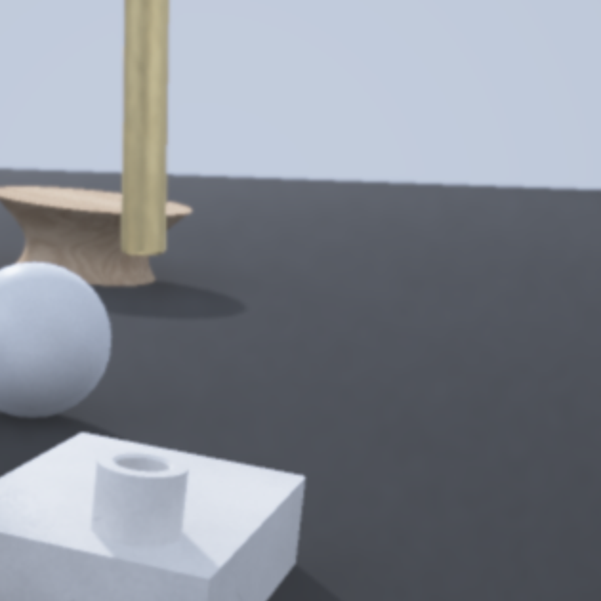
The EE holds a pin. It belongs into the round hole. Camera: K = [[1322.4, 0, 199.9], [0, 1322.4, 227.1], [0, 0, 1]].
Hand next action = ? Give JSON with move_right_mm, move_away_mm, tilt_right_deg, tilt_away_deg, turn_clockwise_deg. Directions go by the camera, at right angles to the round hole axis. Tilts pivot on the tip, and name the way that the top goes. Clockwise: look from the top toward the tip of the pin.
{"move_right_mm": 2.9, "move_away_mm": 0.2, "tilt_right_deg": 5, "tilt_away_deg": -1, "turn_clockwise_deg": 0}

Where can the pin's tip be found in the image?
(143, 252)

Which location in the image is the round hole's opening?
(143, 462)

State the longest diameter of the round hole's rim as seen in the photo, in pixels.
55

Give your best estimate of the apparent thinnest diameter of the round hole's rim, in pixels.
16

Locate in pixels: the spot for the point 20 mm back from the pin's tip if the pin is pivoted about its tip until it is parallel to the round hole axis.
(158, 108)

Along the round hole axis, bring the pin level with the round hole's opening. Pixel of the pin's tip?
(122, 460)
